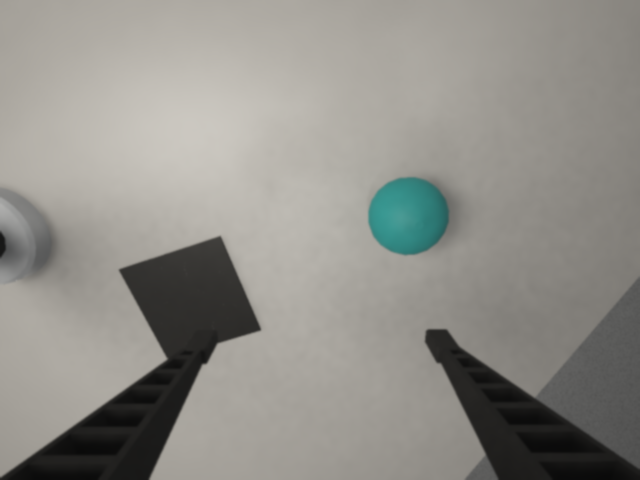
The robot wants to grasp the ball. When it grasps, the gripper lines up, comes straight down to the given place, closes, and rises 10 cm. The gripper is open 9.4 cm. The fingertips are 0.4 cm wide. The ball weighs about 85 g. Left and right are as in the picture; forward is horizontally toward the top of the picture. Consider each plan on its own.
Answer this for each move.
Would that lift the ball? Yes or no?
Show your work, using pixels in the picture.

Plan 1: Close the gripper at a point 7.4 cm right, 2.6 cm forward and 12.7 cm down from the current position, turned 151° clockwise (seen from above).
Open fingertips: (358, 246) and (462, 192)
Their height above the table: 3.5 cm
Way in: clear.
The fingers overlap it by 3.0 cm from their tips.
Width at the pads: 6.4 cm
Once gripped, the pads press on it about 10° from head-on.
Weight: about 85 g
Center of mass: (407, 216), 0.3 cm horizontally from the middle of where it's gripped
The pads can hold that.
Answer: Yes

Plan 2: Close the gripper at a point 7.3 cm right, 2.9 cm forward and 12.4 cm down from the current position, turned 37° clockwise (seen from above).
Open fingertips: (364, 181) and (450, 250)
Their height above the table: 3.7 cm
Way in: clear.
The fingers overlap it by 2.7 cm from their tips.
Width at the pads: 6.2 cm
Once gripped, the pads press on it about 10° from head-on.
Weight: about 85 g
Center of mass: (407, 216), 0.1 cm horizontally from the middle of where it's gripped
The pads can hold that.
Answer: Yes

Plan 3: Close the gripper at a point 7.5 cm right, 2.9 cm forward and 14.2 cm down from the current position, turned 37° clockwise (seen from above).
Open fingertips: (364, 179) and (445, 244)
Their height above the table: 1.9 cm
Way in: clear.
The fingers overlap it by 4.5 cm from their tips.
Width at the pads: 6.4 cm
Once gripped, the pads press on it head-on.
Weight: about 85 g
Center of mass: (407, 216), 0.2 cm horizontally from the middle of where it's gripped
The pads can hold that.
Answer: Yes

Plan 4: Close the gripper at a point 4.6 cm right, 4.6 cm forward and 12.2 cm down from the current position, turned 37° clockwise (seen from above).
Open fingertips: (331, 160) and (422, 231)
Their height above the table: 4.0 cm
Way in: a finger hits the ball at (432, 237).
Answer: No

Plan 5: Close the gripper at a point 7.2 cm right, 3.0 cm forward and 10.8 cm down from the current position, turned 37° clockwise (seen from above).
Open fingertips: (367, 183) and (458, 256)
Their height above the table: 5.4 cm
Way in: clear.
The fingers overlap it by 1.0 cm from their tips.
They meet a corner or a slope.
That's too steep for friction to hold.
Answer: No

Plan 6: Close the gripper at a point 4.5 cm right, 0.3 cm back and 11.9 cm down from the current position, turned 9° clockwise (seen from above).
Open fingertips: (318, 248) and (429, 264)
Their height above the table: 4.2 cm
Way in: clear.
Between the pads: nothing. They close 0.2 cm to the side of it.
Answer: No
